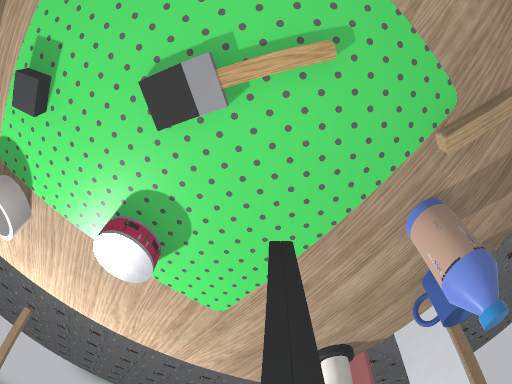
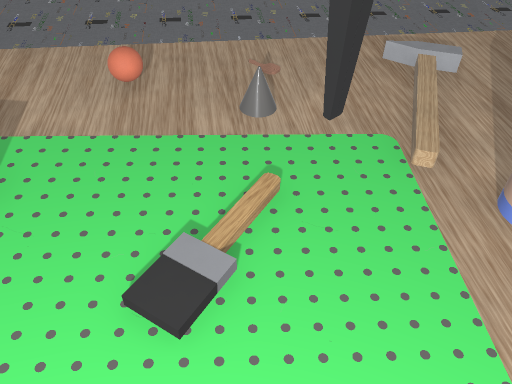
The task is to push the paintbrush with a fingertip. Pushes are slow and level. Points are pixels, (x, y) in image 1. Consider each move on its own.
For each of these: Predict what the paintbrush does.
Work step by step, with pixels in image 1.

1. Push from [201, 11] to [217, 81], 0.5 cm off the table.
Center of mass: [216, 80]
The line of the push goes through the center of mass.
That leaves almost no lever to turn it.
Answer: It slides along with almost no turn.

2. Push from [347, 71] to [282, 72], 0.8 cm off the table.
Center of mass: [216, 80]
Looking along the push, its line passes 0.1 cm right of the center of mass.
That leaves almost no lever to turn it.
Answer: It slides along with almost no turn.

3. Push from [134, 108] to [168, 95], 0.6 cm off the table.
Center of mass: [216, 80]
The line of the push goes through the center of mass.
That leaves almost no lever to turn it.
Answer: It slides along with almost no turn.
